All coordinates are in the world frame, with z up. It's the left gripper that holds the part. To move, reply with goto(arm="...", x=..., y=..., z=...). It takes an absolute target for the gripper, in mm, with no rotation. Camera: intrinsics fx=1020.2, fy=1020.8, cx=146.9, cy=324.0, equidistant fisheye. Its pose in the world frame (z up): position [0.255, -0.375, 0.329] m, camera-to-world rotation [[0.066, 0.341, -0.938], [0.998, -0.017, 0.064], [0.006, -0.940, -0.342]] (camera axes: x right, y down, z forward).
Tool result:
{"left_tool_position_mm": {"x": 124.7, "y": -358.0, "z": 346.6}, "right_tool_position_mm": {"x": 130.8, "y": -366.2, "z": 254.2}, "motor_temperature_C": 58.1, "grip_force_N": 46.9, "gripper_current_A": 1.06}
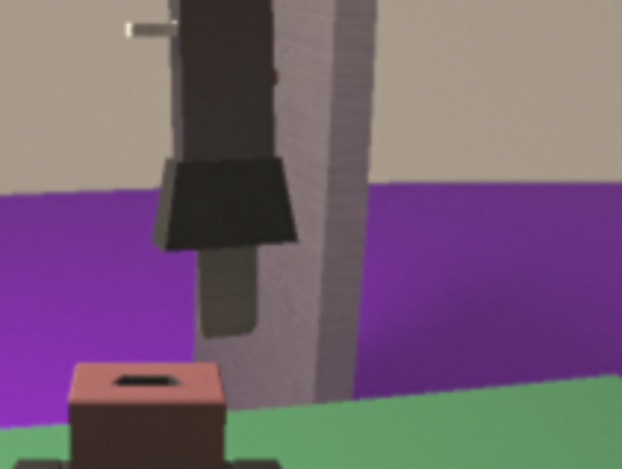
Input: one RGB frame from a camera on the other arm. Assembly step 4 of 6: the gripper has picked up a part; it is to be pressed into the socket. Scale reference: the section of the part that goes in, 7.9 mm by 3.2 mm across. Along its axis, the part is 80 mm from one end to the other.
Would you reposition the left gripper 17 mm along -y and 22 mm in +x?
goto(arm="left", x=146.7, y=-375.0, z=346.6)
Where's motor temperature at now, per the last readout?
58.1 C
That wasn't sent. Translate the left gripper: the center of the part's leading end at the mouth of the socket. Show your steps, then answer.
Now at {"x": 124.7, "y": -358.0, "z": 346.6}
Move by {"x": 6.9, "y": -10.7, "z": -3.3}
x: 124.7 + 6.9 = 131.6
y: -358.0 - 10.7 = -368.7
z: 346.6 - 3.3 = 343.3
Answer: goto(arm="left", x=131.6, y=-368.7, z=343.3)
